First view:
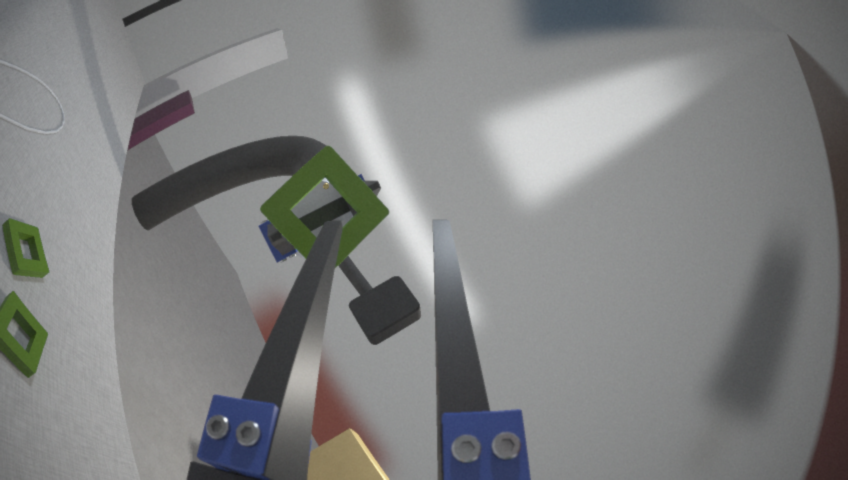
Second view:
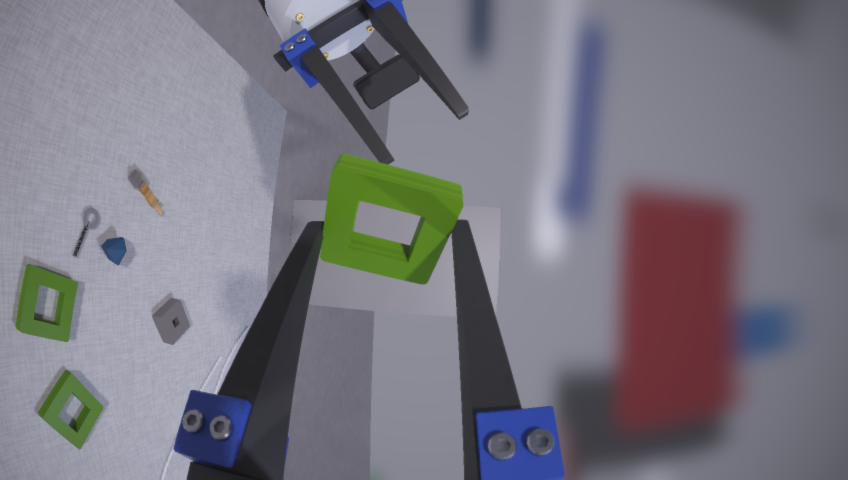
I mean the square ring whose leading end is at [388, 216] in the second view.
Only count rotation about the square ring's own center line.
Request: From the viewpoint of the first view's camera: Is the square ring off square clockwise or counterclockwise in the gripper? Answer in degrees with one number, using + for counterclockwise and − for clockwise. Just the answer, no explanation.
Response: +17.0
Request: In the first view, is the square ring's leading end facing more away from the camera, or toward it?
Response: toward
